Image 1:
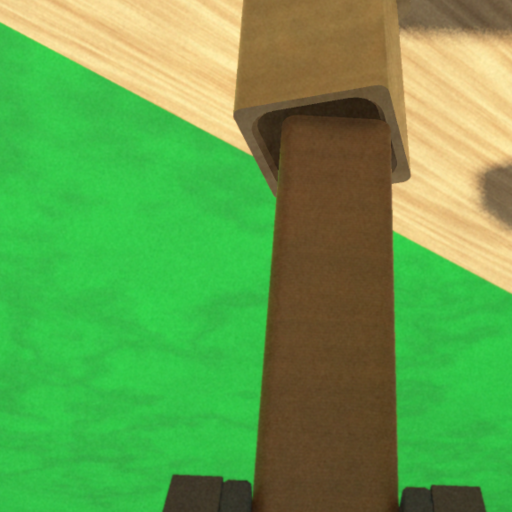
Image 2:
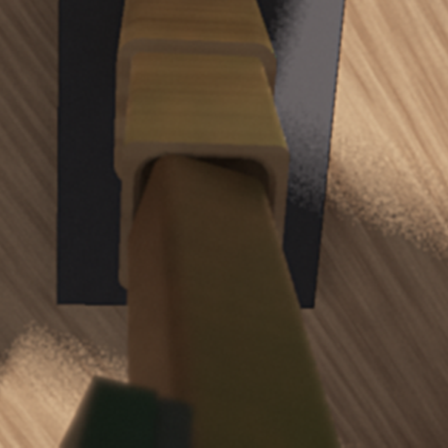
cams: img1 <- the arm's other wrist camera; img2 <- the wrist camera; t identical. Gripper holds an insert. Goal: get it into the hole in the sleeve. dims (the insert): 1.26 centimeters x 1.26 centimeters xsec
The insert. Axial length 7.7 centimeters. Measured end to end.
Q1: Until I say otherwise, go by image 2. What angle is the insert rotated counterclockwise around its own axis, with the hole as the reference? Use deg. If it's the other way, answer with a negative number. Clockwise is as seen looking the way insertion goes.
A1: -16.8
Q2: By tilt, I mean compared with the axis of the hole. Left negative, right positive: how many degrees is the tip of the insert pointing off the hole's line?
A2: -1.9°
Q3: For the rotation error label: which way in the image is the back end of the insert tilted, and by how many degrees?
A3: Right, 1.9°
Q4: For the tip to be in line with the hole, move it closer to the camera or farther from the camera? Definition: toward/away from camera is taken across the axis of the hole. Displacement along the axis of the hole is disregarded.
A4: farther
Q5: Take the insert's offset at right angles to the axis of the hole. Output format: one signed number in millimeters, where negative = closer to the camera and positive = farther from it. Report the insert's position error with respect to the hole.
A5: -0.6
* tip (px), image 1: [334, 152]
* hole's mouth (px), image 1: [326, 147]
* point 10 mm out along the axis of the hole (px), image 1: [326, 216]
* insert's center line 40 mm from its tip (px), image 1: [324, 491]
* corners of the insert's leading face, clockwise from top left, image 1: [282, 113], [392, 120], [380, 185], [281, 180]
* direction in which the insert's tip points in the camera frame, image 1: [0.02, -0.83, 0.55]
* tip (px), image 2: [195, 215]
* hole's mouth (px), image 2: [203, 218]
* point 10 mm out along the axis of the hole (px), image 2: [206, 263]
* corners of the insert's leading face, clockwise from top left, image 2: [160, 149], [269, 182], [229, 278], [123, 249]
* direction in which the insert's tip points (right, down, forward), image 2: [-0.12, -0.33, 0.94]
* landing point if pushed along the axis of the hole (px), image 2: [195, 214]
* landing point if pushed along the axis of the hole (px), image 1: [334, 149]
